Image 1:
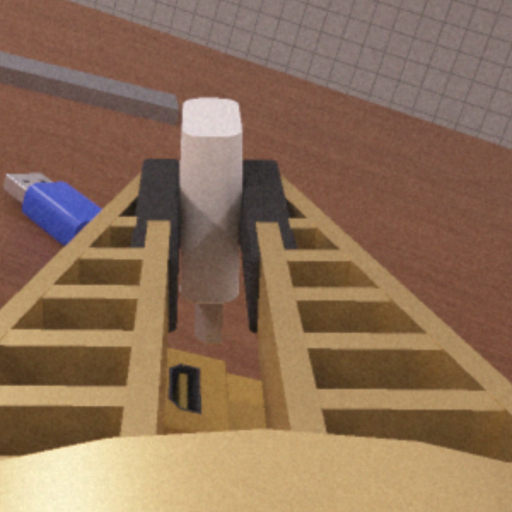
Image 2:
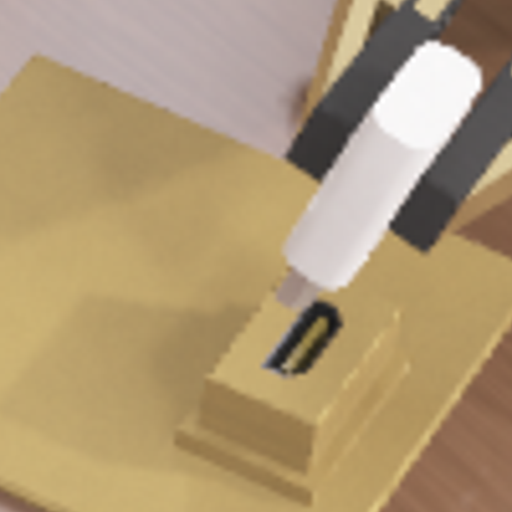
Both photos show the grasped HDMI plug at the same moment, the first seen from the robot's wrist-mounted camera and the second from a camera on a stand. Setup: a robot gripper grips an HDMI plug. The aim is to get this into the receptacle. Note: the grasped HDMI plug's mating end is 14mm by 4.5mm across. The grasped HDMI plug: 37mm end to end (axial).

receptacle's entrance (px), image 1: [184, 386]
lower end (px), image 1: [207, 322]
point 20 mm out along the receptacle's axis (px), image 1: [215, 285]
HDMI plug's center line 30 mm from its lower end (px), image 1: [210, 159]
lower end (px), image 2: [310, 278]
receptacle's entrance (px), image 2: [306, 339]
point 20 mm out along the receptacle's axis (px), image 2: [327, 233]
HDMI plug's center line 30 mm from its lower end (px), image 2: [404, 132]
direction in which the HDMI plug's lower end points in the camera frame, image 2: [-0.26, 0.54, 0.80]
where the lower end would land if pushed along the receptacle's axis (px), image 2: [297, 343]
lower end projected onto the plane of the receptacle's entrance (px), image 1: [188, 383]
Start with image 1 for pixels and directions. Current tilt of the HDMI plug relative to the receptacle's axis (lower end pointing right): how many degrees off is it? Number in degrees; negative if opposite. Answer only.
14
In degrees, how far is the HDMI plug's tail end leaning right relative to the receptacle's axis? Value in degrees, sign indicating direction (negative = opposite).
-14
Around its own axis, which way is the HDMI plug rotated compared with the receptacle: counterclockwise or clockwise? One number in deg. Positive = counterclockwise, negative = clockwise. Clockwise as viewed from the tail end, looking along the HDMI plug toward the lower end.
0
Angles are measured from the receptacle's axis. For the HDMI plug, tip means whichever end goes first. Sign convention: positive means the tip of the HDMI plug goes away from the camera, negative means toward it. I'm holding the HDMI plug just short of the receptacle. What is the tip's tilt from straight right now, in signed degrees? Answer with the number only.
6
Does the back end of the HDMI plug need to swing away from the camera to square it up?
Yes
